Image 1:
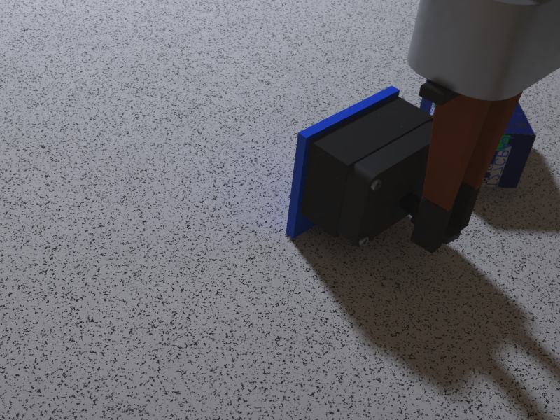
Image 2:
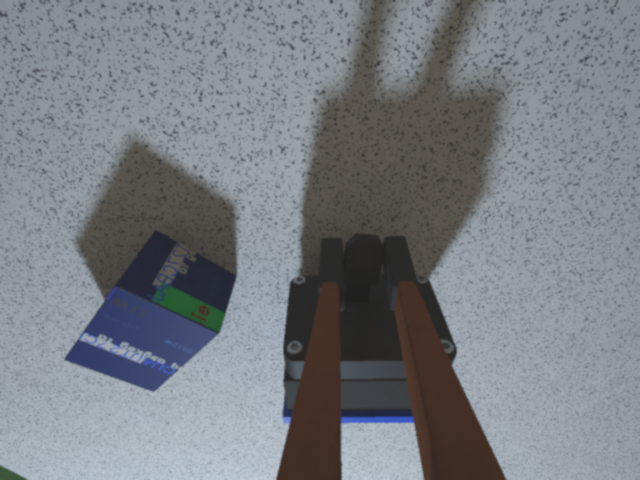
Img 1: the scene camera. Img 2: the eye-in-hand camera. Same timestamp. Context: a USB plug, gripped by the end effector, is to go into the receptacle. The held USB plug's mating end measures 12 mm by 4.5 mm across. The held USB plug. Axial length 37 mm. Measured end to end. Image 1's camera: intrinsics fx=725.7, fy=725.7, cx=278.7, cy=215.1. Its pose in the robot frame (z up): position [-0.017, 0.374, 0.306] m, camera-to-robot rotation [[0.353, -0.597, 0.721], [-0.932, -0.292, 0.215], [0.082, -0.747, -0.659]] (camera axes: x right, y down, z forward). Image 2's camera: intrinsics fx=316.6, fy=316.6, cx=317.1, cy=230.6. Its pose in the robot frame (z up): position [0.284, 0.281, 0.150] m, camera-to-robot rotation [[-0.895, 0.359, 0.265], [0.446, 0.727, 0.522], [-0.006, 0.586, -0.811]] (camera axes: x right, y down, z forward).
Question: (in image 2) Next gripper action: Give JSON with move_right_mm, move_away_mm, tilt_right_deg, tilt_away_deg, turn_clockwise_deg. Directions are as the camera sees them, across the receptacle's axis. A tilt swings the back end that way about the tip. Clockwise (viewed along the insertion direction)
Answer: {"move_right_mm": 0.1, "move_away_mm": -0.7, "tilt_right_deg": -5, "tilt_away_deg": -4, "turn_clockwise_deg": -2}
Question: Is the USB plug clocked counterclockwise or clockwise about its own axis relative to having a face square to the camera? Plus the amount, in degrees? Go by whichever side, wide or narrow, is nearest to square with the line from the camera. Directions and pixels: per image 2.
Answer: Counterclockwise, 10.5 degrees
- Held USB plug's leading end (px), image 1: (406, 199)
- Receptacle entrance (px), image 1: (405, 198)
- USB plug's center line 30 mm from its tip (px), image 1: (444, 230)
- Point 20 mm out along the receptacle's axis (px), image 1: (433, 215)
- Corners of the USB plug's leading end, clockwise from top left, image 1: (400, 200), (414, 193), (412, 199), (398, 205)
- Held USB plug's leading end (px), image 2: (355, 297)
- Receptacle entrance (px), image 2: (355, 299)
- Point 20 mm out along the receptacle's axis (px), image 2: (357, 270)
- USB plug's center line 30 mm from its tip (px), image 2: (364, 249)
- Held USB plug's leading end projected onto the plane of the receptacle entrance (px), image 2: (355, 298)
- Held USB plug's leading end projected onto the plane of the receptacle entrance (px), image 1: (405, 199)
